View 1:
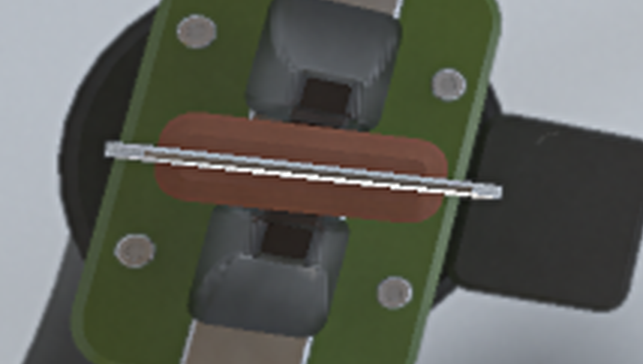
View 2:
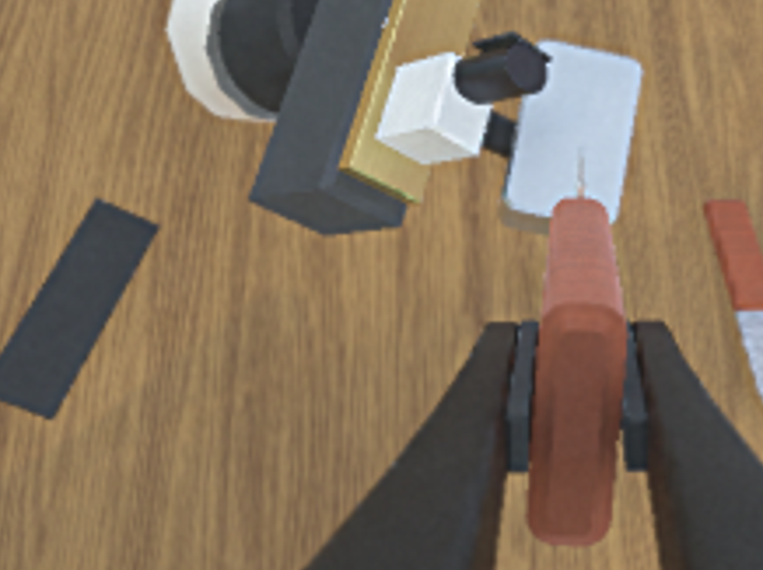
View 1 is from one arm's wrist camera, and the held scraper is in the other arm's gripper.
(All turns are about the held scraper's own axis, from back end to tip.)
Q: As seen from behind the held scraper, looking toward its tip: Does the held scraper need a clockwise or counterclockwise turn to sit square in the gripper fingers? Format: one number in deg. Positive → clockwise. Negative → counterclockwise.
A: -5

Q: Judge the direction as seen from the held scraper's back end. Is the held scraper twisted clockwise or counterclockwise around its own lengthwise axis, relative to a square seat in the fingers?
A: Clockwise

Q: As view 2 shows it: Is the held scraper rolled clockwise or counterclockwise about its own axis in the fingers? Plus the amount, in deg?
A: Clockwise, 5°
